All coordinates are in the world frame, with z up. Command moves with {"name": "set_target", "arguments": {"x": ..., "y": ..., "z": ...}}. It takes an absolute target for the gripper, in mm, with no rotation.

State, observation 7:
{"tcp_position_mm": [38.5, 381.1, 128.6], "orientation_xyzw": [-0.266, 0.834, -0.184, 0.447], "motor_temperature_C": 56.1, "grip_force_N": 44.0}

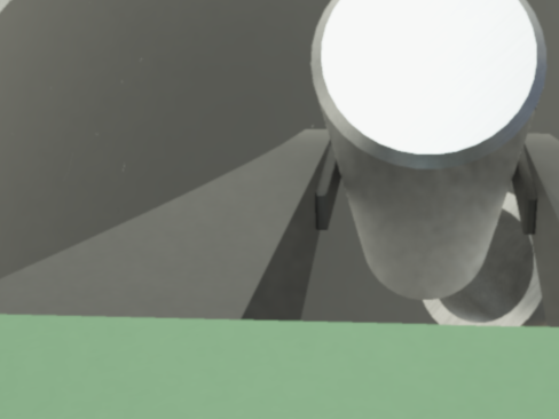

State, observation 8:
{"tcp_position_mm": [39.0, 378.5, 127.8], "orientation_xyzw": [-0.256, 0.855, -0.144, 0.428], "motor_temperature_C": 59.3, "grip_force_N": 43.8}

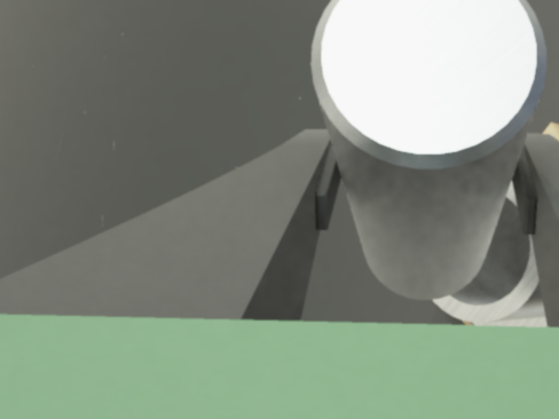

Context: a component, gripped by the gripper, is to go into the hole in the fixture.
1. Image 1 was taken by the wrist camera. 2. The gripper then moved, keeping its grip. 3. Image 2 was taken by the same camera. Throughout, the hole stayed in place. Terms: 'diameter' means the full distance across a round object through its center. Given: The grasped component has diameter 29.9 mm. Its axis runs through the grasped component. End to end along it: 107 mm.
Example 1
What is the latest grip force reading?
43.8 N

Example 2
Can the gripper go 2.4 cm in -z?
{"name": "set_target", "arguments": {"x": 39.0, "y": 378.5, "z": 103.8}}
